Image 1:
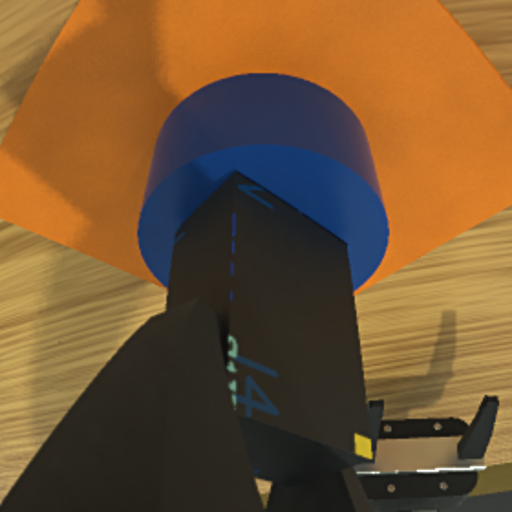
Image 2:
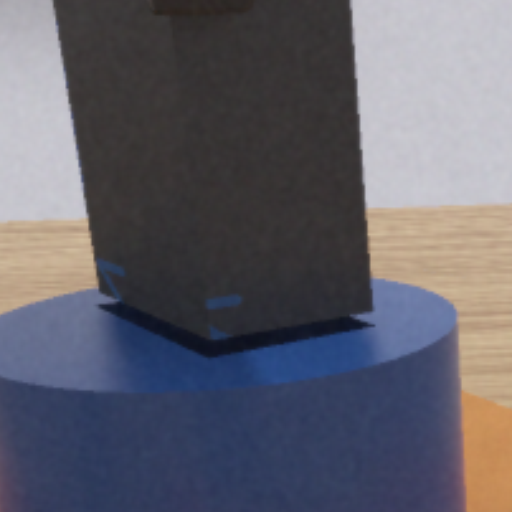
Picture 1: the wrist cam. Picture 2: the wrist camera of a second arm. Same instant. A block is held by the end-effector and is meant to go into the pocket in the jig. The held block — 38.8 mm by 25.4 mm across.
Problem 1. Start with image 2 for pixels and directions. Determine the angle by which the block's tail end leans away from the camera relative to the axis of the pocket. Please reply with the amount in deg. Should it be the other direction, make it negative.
0.4
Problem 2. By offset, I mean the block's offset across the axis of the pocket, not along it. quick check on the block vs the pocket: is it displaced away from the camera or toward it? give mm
away from the camera, 1.5 mm
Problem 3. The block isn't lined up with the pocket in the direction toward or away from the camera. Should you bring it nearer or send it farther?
Nearer
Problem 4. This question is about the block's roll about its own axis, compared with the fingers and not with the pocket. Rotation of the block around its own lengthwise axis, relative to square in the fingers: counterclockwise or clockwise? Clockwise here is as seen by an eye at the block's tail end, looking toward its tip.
counterclockwise
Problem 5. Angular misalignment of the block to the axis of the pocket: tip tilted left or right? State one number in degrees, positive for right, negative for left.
-0.2
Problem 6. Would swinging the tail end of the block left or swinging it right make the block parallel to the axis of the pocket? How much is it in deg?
left, 0.2°
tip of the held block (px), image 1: [262, 236]
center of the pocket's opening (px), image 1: [263, 235]
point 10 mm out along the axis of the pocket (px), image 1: [263, 263]
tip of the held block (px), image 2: [232, 302]
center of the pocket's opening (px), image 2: [231, 315]
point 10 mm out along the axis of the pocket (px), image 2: [222, 247]
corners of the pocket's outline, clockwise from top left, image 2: [93, 305], [249, 280], [377, 326], [208, 358]
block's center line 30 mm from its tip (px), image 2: [207, 88]
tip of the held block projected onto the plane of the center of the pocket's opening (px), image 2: [233, 312]
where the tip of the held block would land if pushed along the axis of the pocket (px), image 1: [262, 231]
